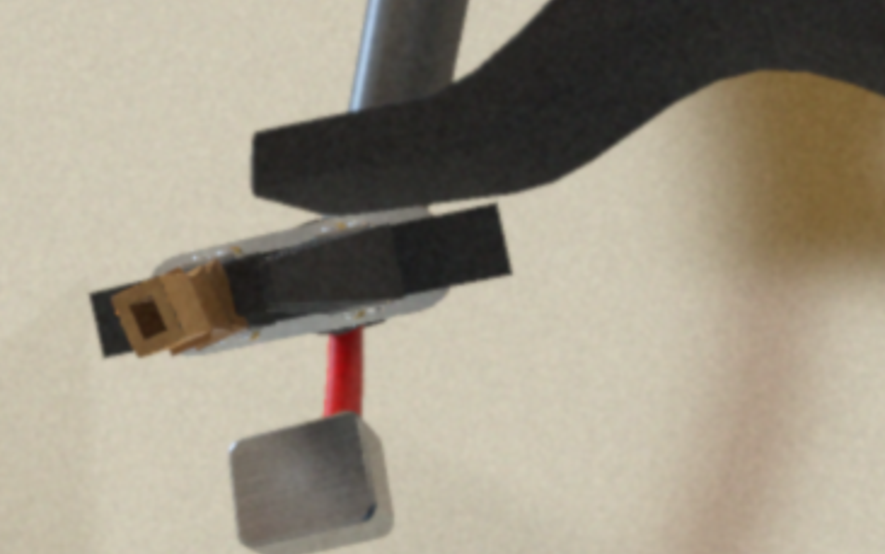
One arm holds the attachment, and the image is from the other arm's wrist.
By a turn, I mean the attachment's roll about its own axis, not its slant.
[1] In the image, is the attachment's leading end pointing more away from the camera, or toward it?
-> toward
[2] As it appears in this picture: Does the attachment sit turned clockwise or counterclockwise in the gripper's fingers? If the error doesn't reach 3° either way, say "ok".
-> counterclockwise
